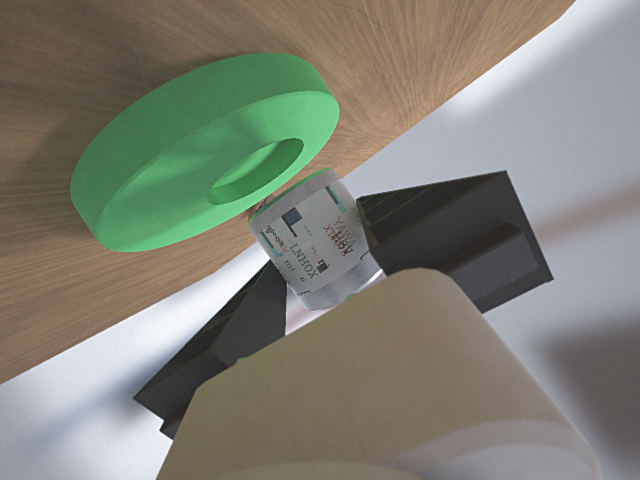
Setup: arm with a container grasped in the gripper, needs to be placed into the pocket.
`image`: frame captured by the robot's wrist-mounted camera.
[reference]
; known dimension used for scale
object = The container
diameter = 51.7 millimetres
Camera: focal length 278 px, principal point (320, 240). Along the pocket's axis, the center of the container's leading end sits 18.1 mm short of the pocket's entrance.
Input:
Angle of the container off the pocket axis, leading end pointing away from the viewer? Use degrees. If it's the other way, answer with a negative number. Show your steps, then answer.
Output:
If it were straight, the container would be seen about 80° from end-on
It's seen about 83° from end-on
Its tail end leans 83 - 80 = 3° away from the viewer, so its leading end points toward the viewer
Final answer: -3
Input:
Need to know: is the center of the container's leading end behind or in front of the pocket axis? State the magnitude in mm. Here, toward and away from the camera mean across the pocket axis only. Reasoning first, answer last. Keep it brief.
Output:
Leading end at (289, 195), pocket at (257, 174)
Gap along the axis ≈ 18.1 mm
Pushed straight in, it lands at (269, 165)
Its miss has a component of 0.8 px toward the viewer
Scale that way ≈ 0.59 px/mm
Offset = 0.8 / 0.59 = 1.4 mm
Final answer: in front, 1.4 mm
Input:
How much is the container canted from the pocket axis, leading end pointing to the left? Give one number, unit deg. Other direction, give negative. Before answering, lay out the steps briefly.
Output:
Leading end at (289, 195)
50 mm back along its center line: (344, 276)
If it were straight, that would be at (343, 277)
The difference has a component of 1.7 px to the right
At about 1.94 px/mm, that's 1.7 / 1.94 = 0.9 mm
Its tail end leans asin(0.9 / 50) = 1° that way, so its leading end points to the left
Final answer: 1
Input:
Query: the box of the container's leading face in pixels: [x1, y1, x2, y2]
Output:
[249, 167, 328, 222]
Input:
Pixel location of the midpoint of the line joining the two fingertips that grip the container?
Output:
(320, 232)
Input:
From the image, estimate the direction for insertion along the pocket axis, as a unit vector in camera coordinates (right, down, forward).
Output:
[-0.55, -0.83, -0.02]
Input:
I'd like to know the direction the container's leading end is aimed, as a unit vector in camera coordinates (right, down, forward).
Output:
[-0.56, -0.82, -0.08]
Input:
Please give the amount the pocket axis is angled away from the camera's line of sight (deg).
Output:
74°
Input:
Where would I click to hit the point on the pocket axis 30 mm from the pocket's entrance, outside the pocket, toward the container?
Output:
(290, 223)
